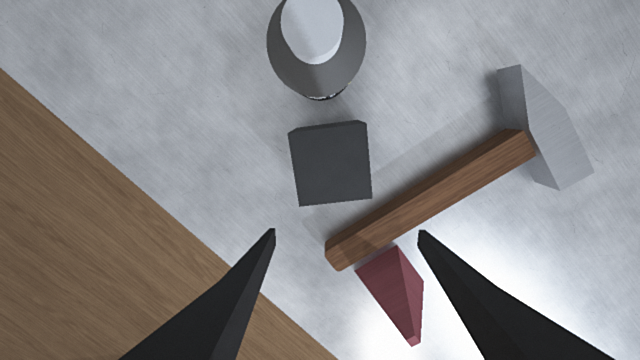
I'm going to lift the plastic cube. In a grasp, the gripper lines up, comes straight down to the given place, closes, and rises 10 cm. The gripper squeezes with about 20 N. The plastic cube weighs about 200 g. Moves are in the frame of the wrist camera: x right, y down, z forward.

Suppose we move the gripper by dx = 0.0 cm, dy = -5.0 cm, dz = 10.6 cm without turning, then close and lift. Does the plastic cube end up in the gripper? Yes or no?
Yes

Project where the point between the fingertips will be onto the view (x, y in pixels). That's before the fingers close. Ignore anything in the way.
[334, 160]

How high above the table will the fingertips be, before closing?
1.6 cm

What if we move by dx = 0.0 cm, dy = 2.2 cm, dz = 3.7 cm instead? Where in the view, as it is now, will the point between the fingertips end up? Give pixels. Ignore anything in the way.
[340, 256]

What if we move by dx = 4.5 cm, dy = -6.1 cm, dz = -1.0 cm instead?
[436, 120]

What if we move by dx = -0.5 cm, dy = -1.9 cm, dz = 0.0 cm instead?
[336, 200]

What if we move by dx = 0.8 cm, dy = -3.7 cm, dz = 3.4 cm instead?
[352, 170]
